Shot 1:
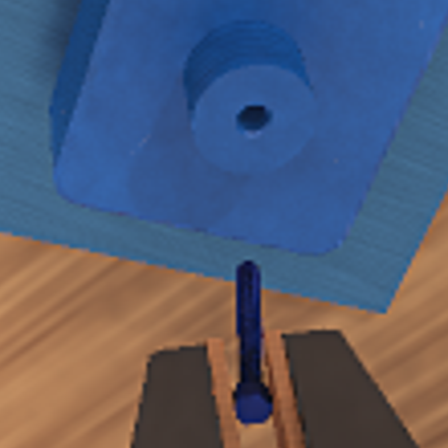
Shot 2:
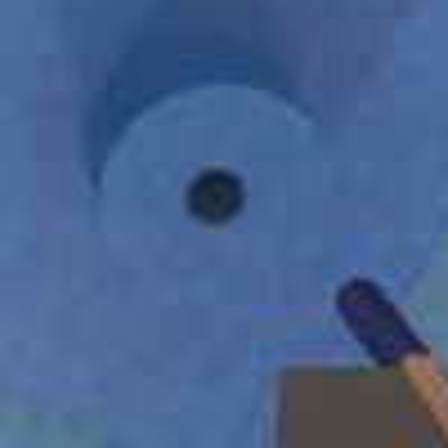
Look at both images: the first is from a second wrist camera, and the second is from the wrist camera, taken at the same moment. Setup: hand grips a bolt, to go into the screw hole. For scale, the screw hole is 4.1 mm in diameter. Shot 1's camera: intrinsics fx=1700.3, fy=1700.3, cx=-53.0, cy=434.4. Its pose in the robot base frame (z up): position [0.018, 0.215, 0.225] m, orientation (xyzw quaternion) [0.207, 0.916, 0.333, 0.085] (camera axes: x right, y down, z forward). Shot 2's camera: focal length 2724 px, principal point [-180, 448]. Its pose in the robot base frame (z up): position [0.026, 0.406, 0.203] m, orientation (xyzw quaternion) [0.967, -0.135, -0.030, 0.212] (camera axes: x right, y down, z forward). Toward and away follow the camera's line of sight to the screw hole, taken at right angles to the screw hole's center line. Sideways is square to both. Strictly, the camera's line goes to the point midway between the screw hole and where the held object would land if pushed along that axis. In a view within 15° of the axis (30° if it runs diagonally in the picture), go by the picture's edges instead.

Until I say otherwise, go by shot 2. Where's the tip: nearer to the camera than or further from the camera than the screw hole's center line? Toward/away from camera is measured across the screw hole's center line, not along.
Nearer
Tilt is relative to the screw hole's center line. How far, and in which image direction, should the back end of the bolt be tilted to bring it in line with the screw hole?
5° to the left
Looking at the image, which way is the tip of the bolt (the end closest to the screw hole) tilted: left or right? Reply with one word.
left
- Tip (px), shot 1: [247, 269]
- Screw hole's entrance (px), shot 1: [254, 120]
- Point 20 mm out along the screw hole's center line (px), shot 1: [273, 200]
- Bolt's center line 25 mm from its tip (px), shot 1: [251, 398]
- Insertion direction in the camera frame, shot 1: [0.02, -0.65, 0.76]
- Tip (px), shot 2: [358, 299]
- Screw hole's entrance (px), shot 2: [217, 199]
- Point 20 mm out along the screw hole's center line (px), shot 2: [258, 303]
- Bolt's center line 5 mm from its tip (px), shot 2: [381, 330]
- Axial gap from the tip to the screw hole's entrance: 28.9 mm
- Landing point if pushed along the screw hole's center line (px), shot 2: [284, 147]
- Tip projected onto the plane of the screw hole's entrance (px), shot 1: [223, 149]
